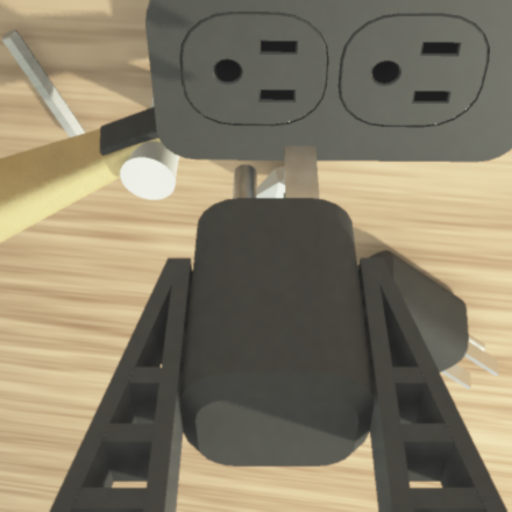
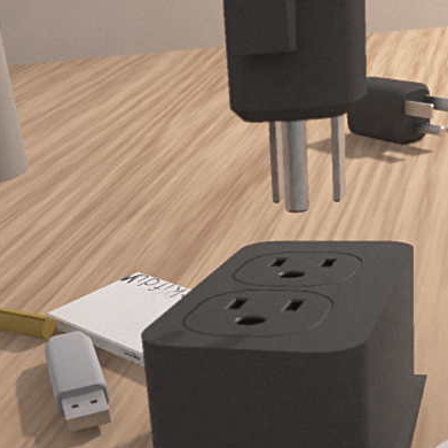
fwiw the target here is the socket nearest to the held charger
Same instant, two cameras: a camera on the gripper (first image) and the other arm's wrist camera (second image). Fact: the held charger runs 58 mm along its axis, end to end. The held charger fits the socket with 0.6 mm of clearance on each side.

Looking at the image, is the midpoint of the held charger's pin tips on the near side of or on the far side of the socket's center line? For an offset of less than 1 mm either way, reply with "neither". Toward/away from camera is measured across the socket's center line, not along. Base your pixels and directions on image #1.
far side
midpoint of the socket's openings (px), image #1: (254, 72)
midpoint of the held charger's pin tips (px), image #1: (274, 171)
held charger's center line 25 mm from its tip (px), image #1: (274, 263)
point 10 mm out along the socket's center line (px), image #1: (253, 99)
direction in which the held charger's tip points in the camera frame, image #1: [0.00, -0.66, 0.75]
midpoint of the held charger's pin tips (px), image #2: (304, 204)
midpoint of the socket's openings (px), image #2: (258, 311)
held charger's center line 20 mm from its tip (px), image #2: (299, 103)
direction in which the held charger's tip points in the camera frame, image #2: [0.09, 0.94, 0.33]
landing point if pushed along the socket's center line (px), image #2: (308, 306)
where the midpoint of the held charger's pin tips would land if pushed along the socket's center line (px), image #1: (273, 108)
